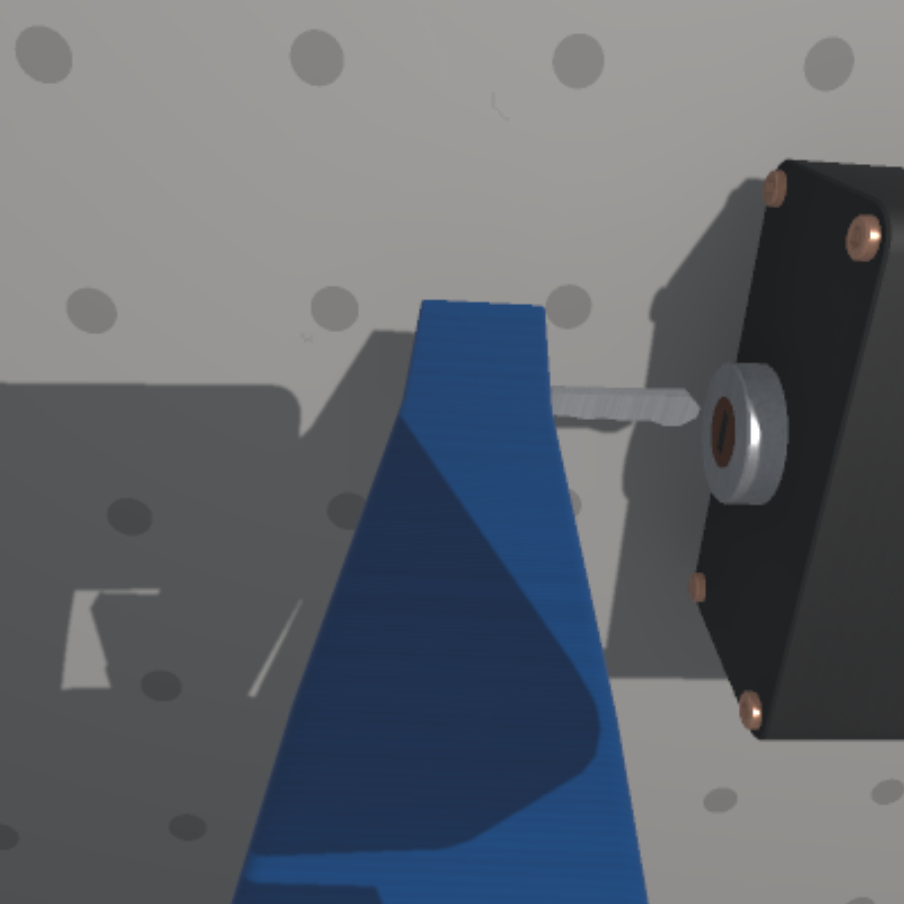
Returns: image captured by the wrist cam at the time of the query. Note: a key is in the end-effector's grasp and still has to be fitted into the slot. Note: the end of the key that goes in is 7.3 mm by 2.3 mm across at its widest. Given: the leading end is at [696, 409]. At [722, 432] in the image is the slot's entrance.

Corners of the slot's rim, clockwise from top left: [724, 409], [728, 416], [721, 454], [717, 447]
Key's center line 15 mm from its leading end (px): [622, 407]
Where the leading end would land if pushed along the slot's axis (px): [719, 410]
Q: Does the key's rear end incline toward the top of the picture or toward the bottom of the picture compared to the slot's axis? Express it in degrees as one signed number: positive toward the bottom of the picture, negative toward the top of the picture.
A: +1
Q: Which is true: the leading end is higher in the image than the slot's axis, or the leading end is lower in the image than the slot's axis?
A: Higher
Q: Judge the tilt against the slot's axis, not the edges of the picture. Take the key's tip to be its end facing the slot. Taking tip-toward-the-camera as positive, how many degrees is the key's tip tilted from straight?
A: -11 degrees
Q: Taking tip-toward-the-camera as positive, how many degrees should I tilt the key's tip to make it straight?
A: 11 degrees
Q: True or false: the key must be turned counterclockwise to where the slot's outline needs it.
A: True
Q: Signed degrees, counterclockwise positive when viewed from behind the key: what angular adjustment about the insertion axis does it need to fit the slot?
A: +12
